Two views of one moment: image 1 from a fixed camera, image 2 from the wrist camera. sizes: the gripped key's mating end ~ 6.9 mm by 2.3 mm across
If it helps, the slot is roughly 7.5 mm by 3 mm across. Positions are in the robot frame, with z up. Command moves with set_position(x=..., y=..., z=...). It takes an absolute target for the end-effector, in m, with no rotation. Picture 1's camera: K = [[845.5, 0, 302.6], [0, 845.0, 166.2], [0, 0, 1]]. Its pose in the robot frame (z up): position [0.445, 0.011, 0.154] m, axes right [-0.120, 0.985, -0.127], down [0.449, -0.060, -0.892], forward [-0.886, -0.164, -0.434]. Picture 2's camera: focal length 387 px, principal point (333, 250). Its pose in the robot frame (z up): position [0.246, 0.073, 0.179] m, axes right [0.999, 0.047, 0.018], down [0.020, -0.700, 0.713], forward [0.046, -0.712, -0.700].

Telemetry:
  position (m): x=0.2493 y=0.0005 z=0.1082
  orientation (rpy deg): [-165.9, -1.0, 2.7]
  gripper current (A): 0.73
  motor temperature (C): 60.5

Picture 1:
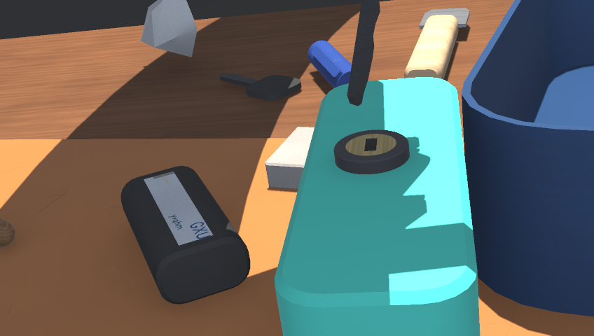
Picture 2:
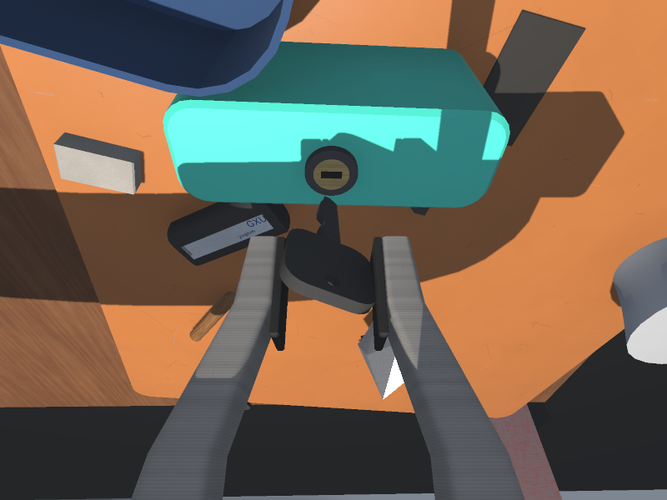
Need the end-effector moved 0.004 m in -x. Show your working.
Now at x=0.2493 y=0.0005 z=0.1082
Move by x=-0.0040 y=0.0000 z=0.0000
x: 0.2493 - 0.0040 = 0.2453
y: 0.0005 + 0.0000 = 0.0005
z: 0.1082 + 0.0000 = 0.1082
So: set_position(x=0.2453, y=0.0005, z=0.1082)

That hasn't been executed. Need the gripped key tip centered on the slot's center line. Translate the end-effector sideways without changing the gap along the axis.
set_position(x=0.2512, y=0.0034, z=0.1082)
